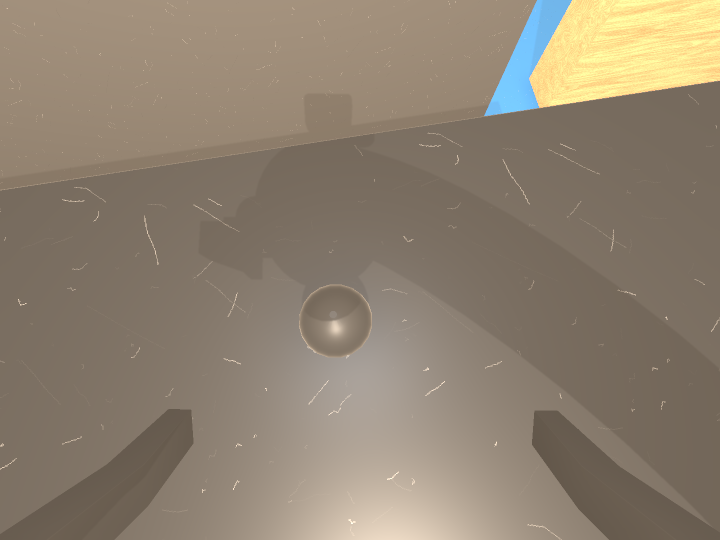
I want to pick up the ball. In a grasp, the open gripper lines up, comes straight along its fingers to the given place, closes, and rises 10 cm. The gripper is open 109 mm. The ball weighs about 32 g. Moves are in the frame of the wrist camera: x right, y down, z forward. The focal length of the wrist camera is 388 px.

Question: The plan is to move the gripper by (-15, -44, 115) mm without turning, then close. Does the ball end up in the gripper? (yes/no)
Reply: no

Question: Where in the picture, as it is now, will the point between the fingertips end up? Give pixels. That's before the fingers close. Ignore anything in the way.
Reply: (337, 279)

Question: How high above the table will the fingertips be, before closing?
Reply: 39 mm
